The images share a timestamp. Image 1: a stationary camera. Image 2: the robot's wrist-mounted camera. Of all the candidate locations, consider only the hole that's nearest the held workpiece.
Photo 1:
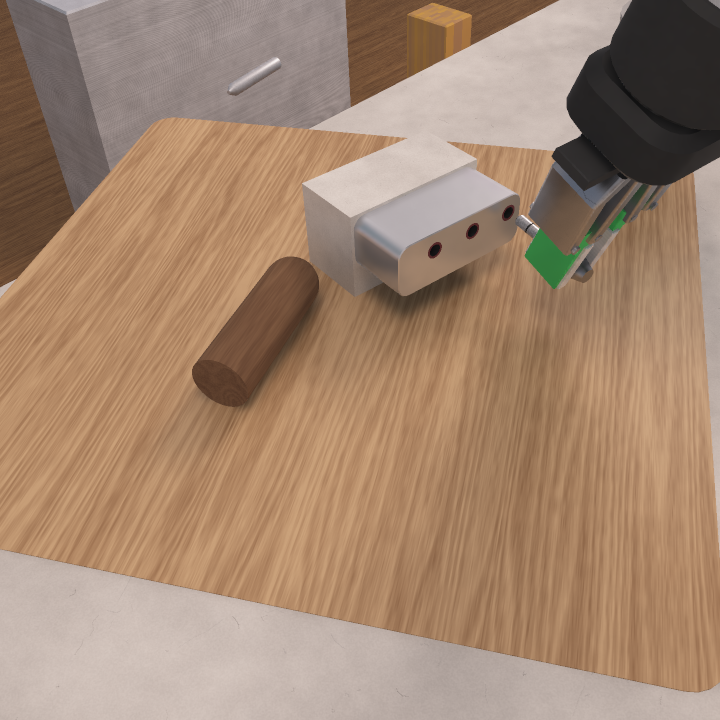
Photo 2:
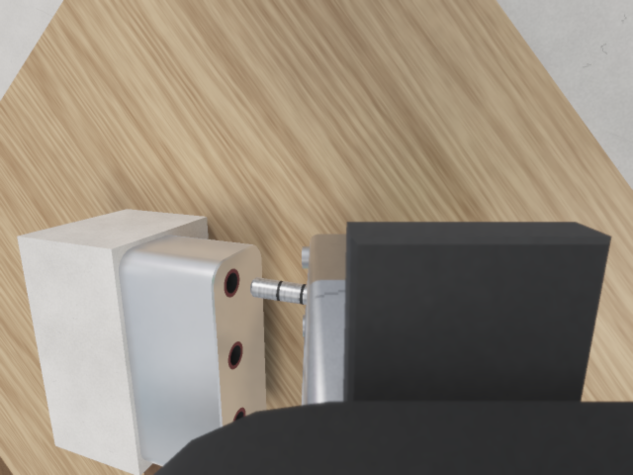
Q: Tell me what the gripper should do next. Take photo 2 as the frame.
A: Tilt the held workpiece's rear end 8° nearer to the camera, pivoting on its tip. Then push it straight in.
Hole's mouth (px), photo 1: (508, 212)
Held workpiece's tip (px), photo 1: (518, 218)
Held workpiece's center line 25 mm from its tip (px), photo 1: (550, 245)
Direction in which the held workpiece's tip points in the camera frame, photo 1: [-0.57, -0.64, 0.51]
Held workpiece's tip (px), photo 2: (252, 286)
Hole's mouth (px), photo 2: (231, 283)
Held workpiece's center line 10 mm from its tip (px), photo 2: (282, 291)
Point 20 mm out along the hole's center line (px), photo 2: (287, 291)
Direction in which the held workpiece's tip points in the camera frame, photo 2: [-0.97, -0.12, 0.22]
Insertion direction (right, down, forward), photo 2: [-0.93, -0.10, 0.36]
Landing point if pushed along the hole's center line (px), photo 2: (231, 283)
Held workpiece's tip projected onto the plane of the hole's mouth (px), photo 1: (508, 212)
